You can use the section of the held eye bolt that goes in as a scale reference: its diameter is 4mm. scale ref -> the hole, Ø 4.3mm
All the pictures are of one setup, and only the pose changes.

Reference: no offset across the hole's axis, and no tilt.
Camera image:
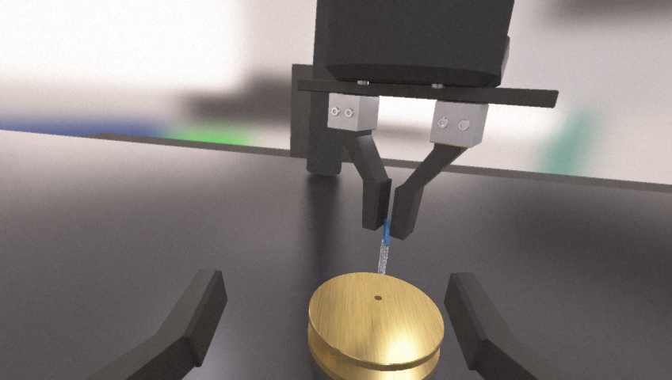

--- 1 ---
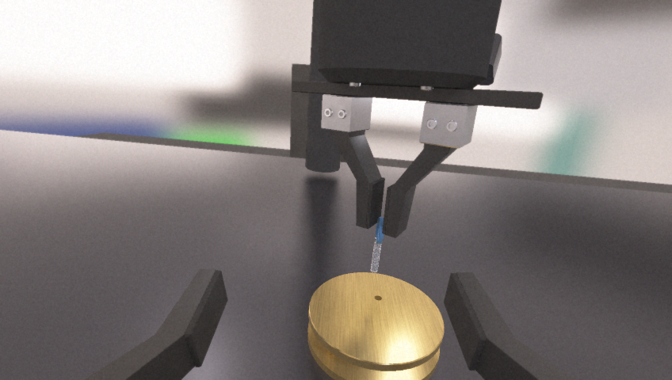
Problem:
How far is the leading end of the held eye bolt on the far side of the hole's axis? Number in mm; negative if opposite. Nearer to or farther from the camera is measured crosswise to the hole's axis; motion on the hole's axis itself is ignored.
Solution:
2.0
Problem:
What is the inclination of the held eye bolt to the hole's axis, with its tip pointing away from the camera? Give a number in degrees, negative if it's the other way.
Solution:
-3

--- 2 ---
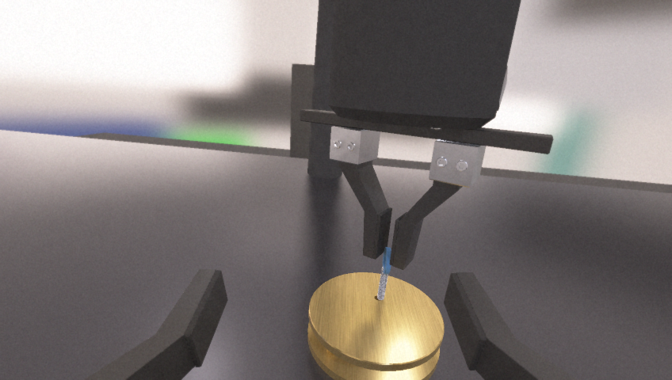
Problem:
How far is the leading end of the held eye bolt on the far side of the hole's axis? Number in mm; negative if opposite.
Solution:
-0.1
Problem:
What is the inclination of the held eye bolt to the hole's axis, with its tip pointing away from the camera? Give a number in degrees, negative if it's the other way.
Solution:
1

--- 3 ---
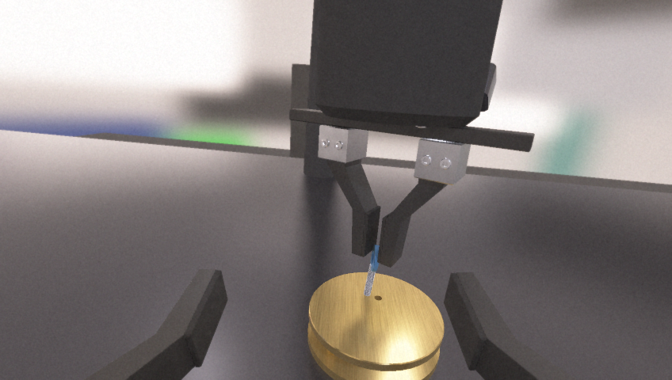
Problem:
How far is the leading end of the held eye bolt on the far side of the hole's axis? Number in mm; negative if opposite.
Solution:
1.2
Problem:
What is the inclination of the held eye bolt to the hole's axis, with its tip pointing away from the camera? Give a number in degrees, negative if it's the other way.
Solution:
3

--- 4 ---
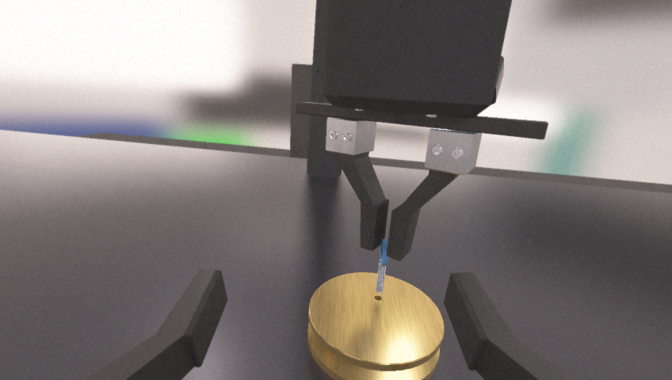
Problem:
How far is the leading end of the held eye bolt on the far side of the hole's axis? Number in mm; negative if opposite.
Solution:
-0.1
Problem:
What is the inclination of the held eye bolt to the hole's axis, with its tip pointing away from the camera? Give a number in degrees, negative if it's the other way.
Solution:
0

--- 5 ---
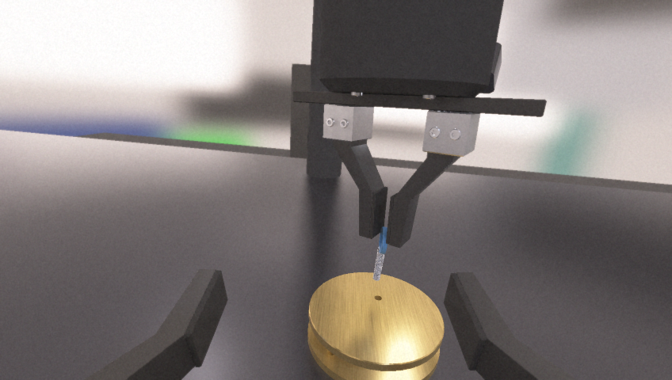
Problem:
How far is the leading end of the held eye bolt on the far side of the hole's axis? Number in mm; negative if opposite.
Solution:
0.7
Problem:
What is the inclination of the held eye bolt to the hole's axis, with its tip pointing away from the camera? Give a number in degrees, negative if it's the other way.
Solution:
1

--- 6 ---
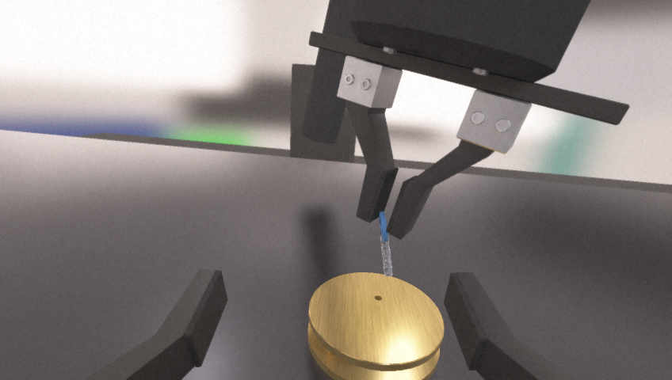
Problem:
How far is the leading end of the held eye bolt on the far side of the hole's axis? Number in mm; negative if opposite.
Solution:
-17.0
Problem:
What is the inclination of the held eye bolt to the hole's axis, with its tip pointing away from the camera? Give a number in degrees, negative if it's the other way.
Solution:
-5

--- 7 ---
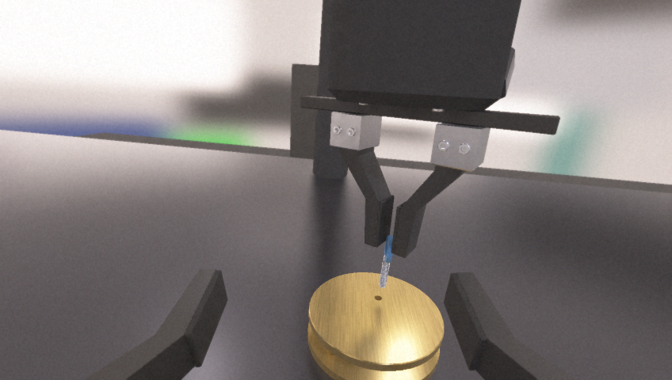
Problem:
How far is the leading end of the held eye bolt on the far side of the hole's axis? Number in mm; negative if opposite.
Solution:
1.2
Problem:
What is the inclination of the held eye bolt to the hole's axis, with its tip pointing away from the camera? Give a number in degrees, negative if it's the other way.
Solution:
5
